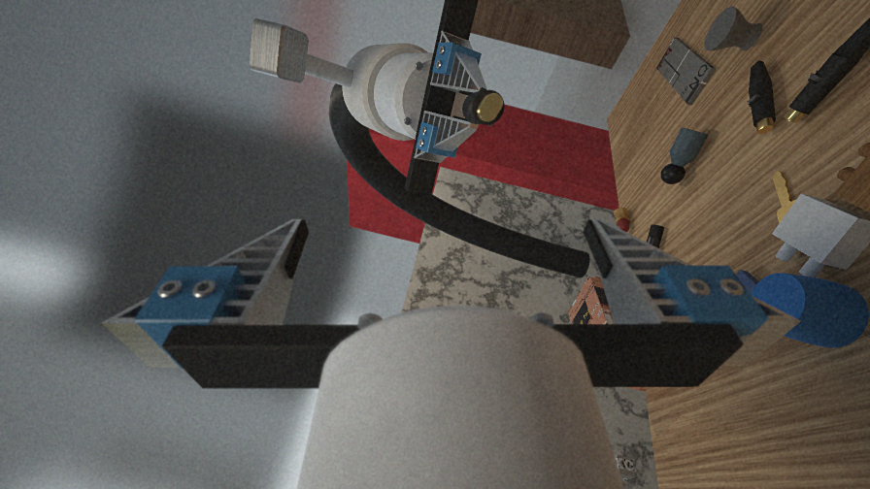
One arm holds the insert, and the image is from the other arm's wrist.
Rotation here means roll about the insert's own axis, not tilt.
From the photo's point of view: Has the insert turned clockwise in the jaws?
yes
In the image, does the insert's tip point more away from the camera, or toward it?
toward
